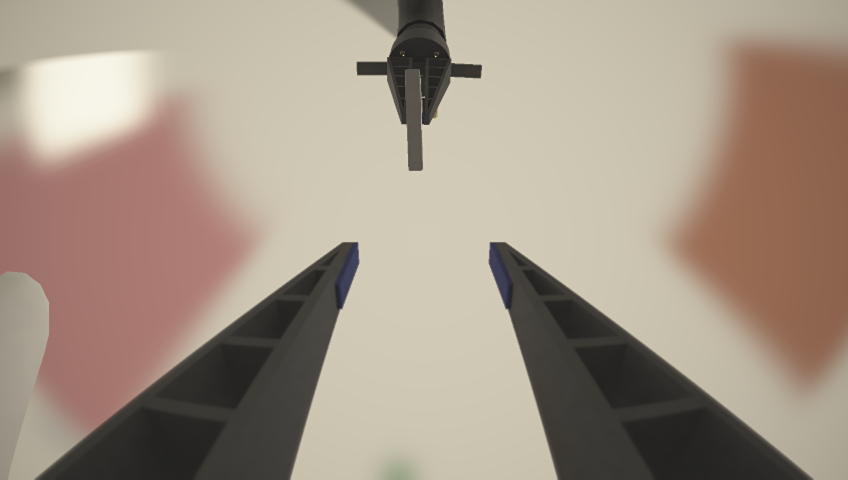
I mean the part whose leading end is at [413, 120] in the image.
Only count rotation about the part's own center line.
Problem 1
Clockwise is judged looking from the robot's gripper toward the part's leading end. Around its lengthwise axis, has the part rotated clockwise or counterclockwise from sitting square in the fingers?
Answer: clockwise
